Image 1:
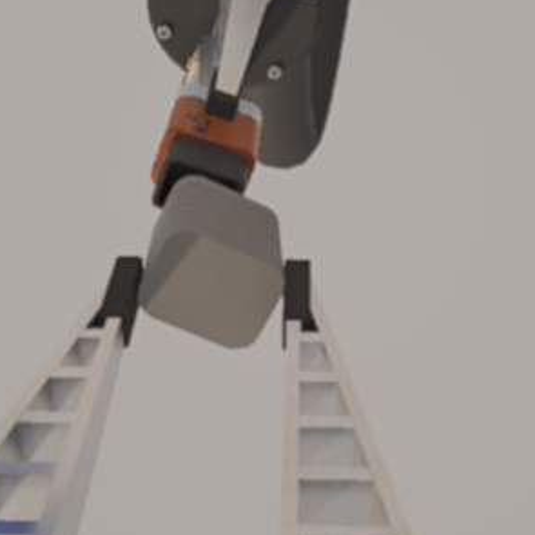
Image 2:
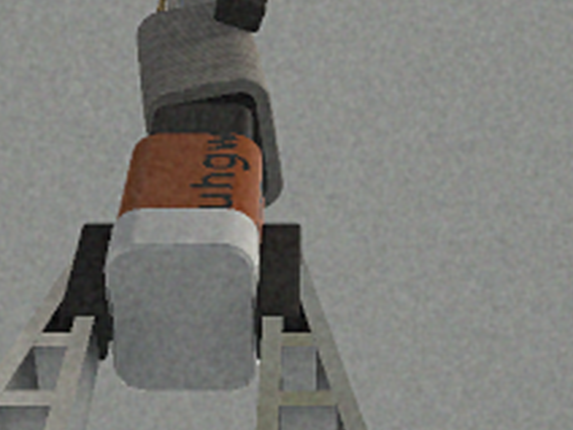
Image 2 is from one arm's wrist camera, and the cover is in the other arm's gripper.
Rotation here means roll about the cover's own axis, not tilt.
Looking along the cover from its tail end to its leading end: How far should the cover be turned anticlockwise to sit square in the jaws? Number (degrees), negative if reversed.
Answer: 27
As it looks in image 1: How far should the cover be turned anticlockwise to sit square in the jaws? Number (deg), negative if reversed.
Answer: 27
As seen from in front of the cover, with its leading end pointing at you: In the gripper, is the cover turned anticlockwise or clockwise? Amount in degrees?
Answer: Anticlockwise, 27°
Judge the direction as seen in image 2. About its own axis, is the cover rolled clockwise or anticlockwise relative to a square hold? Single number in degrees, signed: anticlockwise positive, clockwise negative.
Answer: 27
